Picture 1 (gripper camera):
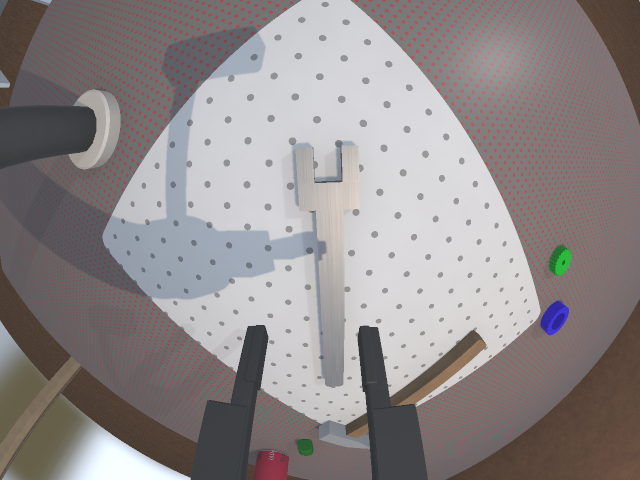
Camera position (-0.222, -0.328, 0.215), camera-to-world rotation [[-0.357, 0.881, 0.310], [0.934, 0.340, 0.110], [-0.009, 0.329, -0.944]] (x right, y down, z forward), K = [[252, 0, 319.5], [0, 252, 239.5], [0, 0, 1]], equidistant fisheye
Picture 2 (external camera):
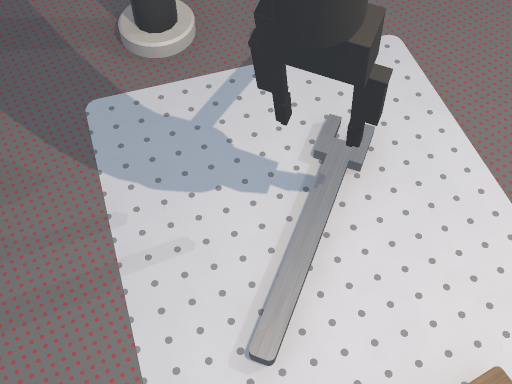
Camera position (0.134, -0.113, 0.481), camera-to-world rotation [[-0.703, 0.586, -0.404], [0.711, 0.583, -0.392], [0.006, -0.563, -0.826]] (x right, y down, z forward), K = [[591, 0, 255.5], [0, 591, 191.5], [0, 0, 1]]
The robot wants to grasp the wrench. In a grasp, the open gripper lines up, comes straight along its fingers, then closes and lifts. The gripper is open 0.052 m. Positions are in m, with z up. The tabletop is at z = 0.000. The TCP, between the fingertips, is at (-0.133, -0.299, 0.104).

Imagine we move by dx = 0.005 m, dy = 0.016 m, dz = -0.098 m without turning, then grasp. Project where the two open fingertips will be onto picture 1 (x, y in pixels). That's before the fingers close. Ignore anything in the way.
(302, 271) and (358, 271)

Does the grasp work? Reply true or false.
true

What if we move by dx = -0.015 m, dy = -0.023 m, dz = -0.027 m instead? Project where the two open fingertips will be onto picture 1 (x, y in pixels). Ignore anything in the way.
(247, 275) and (330, 275)

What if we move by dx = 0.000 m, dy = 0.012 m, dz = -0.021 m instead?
(290, 316) and (370, 316)

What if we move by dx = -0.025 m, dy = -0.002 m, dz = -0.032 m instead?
(283, 270) and (365, 270)

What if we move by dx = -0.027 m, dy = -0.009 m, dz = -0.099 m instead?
(288, 232) and (347, 231)

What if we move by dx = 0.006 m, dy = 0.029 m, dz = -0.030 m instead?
(312, 323) and (385, 321)

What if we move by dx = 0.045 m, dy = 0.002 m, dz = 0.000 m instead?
(254, 376) and (330, 379)

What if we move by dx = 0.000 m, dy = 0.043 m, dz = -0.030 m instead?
(334, 322) and (406, 319)

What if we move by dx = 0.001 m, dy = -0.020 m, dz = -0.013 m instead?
(240, 307) and (325, 310)
